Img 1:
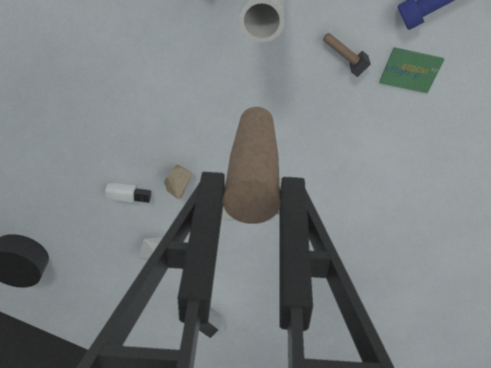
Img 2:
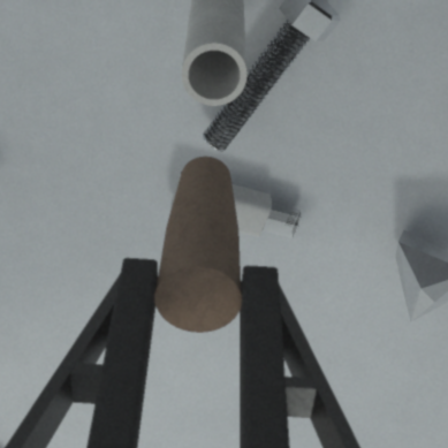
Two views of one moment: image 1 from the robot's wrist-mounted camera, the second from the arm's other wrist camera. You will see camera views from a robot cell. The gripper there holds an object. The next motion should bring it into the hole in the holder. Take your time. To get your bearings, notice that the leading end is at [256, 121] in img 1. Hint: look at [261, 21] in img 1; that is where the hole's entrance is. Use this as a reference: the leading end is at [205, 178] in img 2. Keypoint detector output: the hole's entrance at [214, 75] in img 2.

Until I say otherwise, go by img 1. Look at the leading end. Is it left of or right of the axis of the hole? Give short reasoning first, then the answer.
Leading end at [256, 121], hole at [261, 21]
Gap along the axis ≈ 69.8 mm
Pushed straight in, it lands at [263, 32]
Its miss has a component of 2.2 px right
Scale that way ≈ 2.31 px/mm
Offset = 2.2 / 2.31 = 1.0 mm
Answer: Right
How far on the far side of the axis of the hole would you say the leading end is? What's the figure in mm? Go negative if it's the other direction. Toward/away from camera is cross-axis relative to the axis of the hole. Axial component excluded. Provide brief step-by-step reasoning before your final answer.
Img 1: leading end at [256, 121], hole at [261, 21]
Img 2: leading end at [205, 178], hole at [214, 75]
Let g be the gap along the axis, d the offset away from img 1's camera, and s the offset to the right in img 1
s ≈ 1.0 mm
In img 1 it looks 31.5 mm out along the axis: 0.38 g + 0.92 d - 0.01 s = 31.5
In img 2 it looks 21.8 mm out along the axis: 0.38 g - 0.92 d - 0.03 s = 21.8
Solving: g = 70.2 mm, d = 5.3 mm
Answer: +5.3
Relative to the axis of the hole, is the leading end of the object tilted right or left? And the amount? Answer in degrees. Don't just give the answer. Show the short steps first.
Leading end at [256, 121]
30 mm back along its center line: [253, 177]
If it were straight, that would be at [252, 179]
The difference has a component of 0.5 px right
At about 3.52 px/mm, that's 0.5 / 3.52 = 0.1 mm
Its tail end leans asin(0.1 / 30) = 0° that way
Answer: 0 deg
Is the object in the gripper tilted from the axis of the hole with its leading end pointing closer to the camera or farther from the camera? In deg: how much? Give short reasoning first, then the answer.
If it were straight, the object would be seen about 33° from end-on
It's seen about 32° from end-on
Its tail end leans 33 - 32 = 1° closer to the camera, so its leading end points farther from the camera
Answer: Farther, 1 deg
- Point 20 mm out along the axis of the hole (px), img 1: [260, 41]
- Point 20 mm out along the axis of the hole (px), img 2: [212, 103]
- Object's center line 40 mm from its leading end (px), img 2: [198, 296]
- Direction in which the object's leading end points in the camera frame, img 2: [0.05, -0.63, 0.78]
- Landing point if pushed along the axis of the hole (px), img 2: [212, 58]
